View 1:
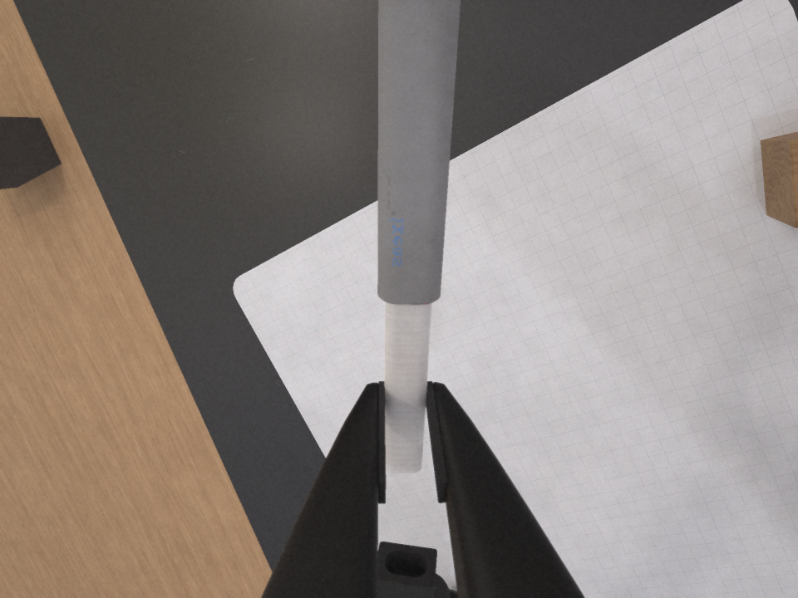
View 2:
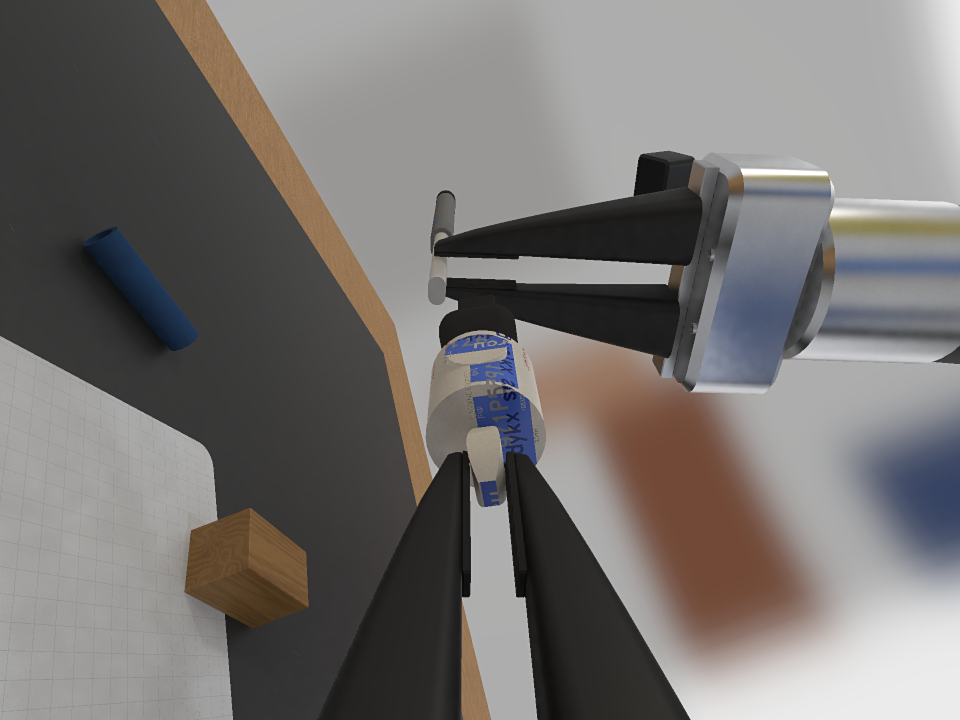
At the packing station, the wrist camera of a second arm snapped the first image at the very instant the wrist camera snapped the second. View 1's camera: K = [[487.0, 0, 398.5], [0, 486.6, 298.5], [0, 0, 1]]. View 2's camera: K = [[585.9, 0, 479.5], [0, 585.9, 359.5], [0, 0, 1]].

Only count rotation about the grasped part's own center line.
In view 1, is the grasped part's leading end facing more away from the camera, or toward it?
Toward
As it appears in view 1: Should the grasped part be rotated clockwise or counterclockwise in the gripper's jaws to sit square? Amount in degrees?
Counterclockwise, 10°
